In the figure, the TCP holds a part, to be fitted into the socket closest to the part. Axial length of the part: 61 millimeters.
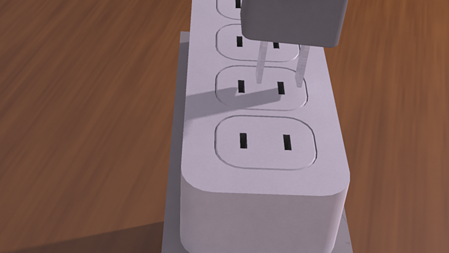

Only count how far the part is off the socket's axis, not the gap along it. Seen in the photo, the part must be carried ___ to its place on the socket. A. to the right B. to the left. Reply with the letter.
B
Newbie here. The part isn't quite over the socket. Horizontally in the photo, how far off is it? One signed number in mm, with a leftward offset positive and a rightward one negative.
-5.1 mm
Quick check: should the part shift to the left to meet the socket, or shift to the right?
It should shift to the left.
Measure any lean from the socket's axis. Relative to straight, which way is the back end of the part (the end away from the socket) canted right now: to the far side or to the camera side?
Far side
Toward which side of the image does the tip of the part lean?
Left
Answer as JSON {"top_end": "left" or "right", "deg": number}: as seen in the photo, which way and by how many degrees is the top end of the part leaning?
{"top_end": "right", "deg": 3}
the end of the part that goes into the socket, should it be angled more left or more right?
right
